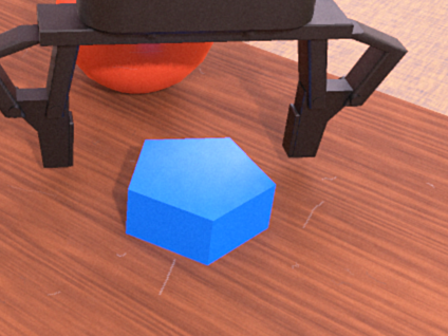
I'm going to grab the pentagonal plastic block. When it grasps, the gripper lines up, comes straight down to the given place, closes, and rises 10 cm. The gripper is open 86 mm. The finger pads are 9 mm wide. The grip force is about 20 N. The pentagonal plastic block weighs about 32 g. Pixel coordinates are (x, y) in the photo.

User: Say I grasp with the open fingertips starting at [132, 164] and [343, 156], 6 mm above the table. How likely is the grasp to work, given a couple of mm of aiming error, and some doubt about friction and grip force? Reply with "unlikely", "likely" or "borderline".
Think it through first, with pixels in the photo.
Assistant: Way in: clear.
The fingers overlap it by 13 mm from their tips.
They only catch its edge, so the first finger pushes it aside.
Answer: unlikely
